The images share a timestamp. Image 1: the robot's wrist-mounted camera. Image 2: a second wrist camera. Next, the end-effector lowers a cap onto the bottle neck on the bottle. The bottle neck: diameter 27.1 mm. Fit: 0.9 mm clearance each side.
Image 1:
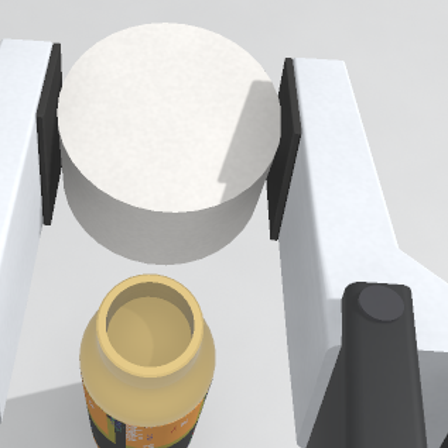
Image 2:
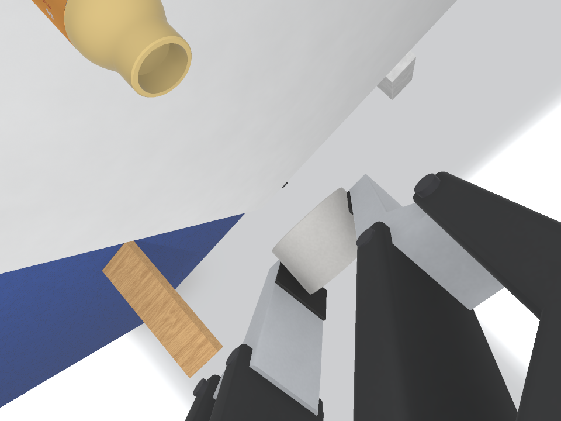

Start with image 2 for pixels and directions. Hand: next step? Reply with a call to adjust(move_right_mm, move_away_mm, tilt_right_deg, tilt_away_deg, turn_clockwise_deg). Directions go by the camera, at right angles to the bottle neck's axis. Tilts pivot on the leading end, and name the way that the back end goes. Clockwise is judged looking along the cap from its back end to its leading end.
adjust(0.2, 0.3, 1, -1, 0)
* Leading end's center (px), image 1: (161,174)
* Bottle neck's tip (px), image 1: (150,323)
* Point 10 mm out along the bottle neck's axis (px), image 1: (151,310)
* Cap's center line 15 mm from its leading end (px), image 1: (168,126)
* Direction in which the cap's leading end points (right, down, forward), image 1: [-0.05, 0.47, 0.88]
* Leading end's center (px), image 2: (306,219)
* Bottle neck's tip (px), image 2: (163,69)
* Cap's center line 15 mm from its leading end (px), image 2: (336,252)
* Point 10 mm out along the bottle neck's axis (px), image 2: (180,87)
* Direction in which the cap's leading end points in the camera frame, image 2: [-0.67, -0.73, 0.13]
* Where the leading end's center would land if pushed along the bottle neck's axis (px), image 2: (163,69)
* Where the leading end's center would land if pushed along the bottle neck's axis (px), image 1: (150,324)
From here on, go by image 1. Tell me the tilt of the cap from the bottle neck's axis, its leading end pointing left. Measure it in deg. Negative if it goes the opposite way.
1.5
